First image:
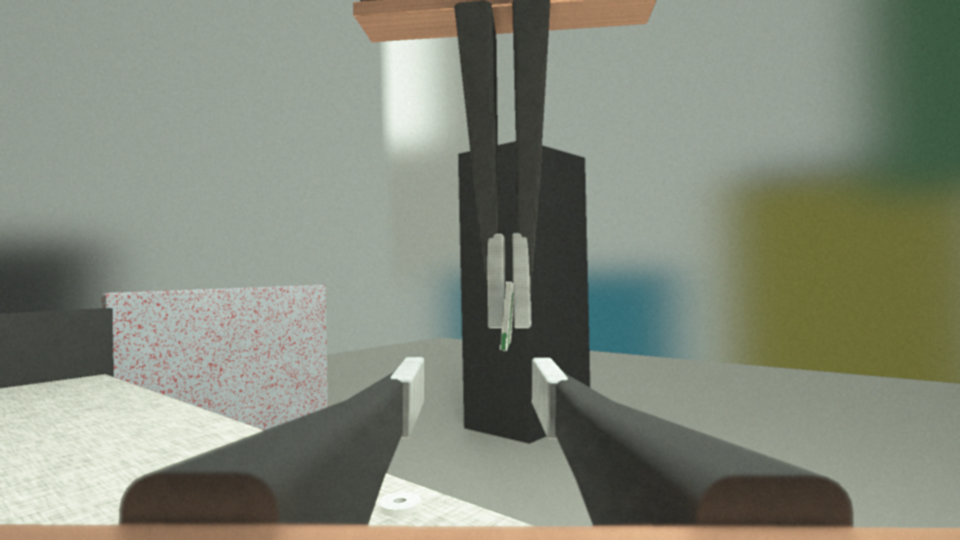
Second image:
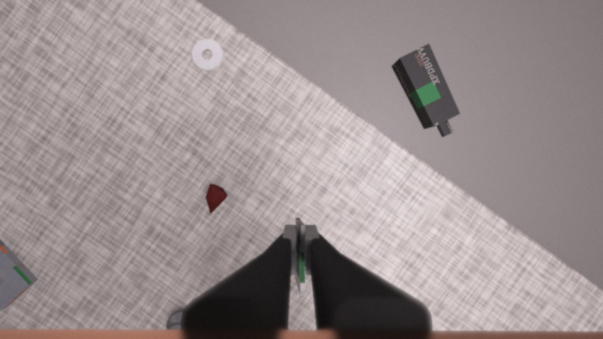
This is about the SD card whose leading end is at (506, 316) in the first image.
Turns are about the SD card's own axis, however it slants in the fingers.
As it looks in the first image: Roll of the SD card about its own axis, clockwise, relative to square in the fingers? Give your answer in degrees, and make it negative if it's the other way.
6
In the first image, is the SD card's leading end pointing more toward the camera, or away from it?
toward
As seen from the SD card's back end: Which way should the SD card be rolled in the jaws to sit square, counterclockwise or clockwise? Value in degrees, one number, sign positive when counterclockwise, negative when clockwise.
-6
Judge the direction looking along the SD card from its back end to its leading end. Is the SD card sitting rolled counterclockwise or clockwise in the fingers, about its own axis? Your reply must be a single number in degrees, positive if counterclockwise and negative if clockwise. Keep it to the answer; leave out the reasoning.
6
